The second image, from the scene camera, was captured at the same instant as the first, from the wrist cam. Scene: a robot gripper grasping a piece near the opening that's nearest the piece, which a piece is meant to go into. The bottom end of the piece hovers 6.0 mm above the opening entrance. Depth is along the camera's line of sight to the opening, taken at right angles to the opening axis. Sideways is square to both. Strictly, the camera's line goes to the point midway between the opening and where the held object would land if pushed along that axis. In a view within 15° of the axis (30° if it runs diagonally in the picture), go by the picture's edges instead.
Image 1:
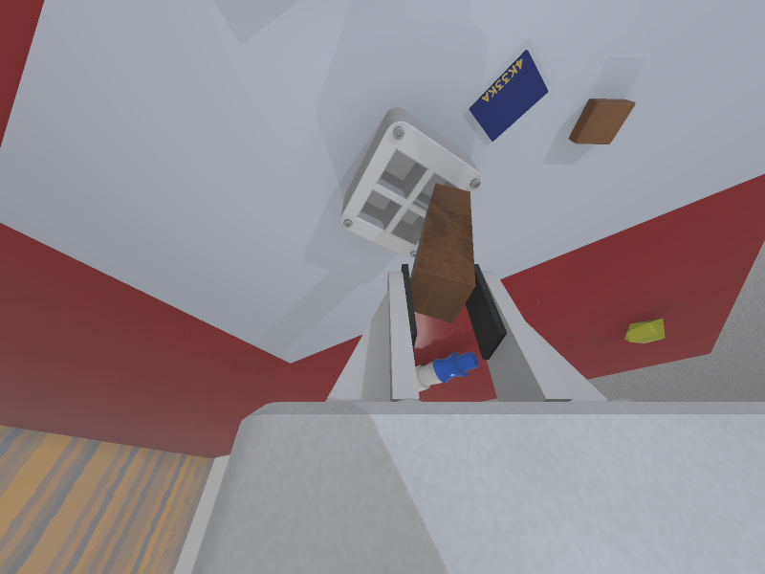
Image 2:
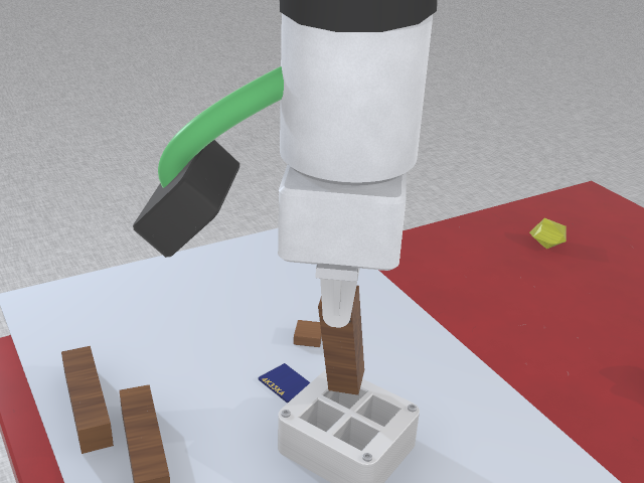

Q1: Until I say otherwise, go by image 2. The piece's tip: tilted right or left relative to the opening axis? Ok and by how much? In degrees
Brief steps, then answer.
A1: Tip at [346, 380]
30 mm back along its center line: [343, 350]
If it were straight, that would be at [349, 342]
The difference has a component of 4.9 px left
At about 1.66 px/mm, that's 4.9 / 1.66 = 3.0 mm
Its rear end leans asin(3.0 / 30) = 6° that way, so its tip points right
So: right, 6°
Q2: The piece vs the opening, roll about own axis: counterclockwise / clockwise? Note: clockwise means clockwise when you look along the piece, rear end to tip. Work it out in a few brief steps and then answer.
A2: Across its tip, its midline runs from [331, 378] to [361, 382]
Matched to the opening, that would run from [334, 373] to [359, 387]
So it's rolled about 21° counterclockwise
So: counterclockwise
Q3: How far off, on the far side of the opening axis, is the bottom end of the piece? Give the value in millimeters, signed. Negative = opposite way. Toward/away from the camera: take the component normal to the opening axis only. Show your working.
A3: Image 2: tip at [346, 380], opening at [344, 392]
Image 1: tip at [446, 203], opening at [437, 197]
Let g be the gap along the axis, d the offset away from image 2's camera, and s the offset to the right in image 2
s ≈ 0.6 mm
In image 2 it looks 7.5 mm out along the axis: 0.75 g + 0.66 d = 7.5
In image 1 it looks 3.9 mm across the axis (right is positive): 0.91 d - 0.42 s = 3.9
Solving: g = 6.0 mm, d = 4.6 mm
So: 4.6
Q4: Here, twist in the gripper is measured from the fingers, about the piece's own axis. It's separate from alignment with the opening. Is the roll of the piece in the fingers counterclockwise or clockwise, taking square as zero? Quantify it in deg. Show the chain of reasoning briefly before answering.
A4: Across its tip, its midline runs from [331, 378] to [361, 382]
Square in the fingers, that would run from [331, 380] to [361, 380]
So it's rolled about 9° clockwise
So: clockwise, 9°
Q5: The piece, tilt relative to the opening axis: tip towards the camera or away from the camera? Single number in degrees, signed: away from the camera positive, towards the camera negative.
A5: 15
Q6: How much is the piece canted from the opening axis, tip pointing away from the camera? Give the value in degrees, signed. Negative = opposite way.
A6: 15
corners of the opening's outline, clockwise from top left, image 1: [434, 174], [462, 191], [439, 218], [413, 203]
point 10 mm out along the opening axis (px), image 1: [440, 206]
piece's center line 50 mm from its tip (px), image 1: [441, 251]
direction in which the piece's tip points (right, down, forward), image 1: [0.25, -0.64, 0.73]
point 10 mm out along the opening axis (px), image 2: [345, 380]
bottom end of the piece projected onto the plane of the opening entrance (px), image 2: [346, 387]
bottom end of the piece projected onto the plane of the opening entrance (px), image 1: [444, 198]
